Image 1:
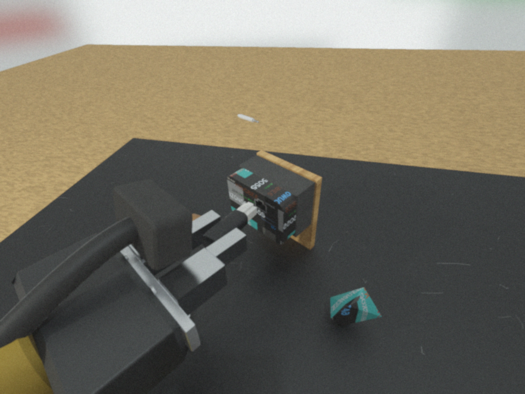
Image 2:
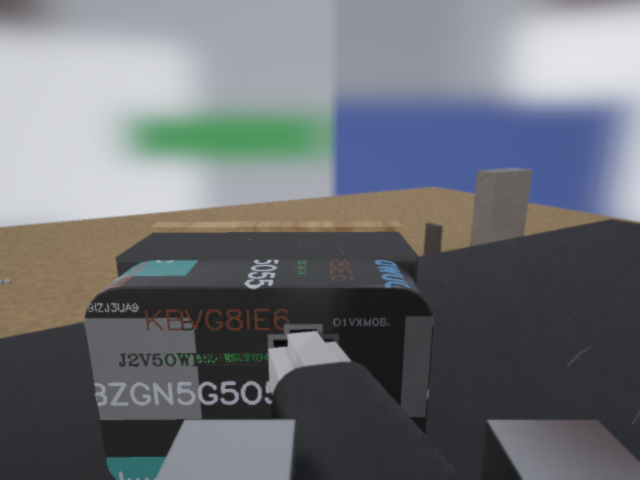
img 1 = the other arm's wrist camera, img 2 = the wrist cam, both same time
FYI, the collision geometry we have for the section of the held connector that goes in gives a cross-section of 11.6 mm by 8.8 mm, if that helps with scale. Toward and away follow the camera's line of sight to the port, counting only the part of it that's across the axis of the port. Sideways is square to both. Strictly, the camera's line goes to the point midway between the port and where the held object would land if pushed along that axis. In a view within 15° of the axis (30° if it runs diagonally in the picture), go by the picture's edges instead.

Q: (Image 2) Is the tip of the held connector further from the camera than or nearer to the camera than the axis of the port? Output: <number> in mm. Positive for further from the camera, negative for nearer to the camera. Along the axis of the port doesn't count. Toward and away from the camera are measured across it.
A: -5.1

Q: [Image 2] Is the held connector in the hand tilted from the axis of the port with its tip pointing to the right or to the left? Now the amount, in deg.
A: Left, 12°

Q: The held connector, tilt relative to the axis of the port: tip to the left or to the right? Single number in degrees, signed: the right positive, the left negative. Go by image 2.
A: -12

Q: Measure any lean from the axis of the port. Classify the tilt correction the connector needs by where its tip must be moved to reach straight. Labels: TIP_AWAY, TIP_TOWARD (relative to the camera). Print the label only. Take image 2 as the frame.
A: TIP_TOWARD

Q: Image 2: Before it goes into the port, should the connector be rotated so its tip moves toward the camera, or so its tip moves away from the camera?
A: It should be rotated so its tip moves toward the camera.

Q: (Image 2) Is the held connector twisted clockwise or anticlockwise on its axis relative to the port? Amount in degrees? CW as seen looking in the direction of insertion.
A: 0°
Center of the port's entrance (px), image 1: (260, 206)
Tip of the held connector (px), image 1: (250, 208)
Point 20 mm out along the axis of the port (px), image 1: (243, 218)
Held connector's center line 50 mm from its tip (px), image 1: (212, 241)
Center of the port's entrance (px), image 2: (303, 355)
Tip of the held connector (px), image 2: (302, 363)
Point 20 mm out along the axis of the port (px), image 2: (300, 422)
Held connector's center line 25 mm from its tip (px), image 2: (345, 446)
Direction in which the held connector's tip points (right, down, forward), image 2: [-0.24, -0.10, 0.97]
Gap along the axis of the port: 11.4 mm
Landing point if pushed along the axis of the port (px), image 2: (304, 331)
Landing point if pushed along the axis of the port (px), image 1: (260, 201)

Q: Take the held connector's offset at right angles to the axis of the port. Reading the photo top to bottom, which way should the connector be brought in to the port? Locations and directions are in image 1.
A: Toward the bottom

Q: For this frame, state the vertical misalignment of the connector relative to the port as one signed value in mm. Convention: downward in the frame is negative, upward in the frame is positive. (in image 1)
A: +3.2 mm

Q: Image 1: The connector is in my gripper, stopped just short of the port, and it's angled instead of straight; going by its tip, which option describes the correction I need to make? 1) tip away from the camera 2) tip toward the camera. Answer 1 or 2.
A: 2

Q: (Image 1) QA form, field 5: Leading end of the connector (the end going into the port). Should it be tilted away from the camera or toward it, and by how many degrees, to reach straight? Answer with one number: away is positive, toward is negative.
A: -15°
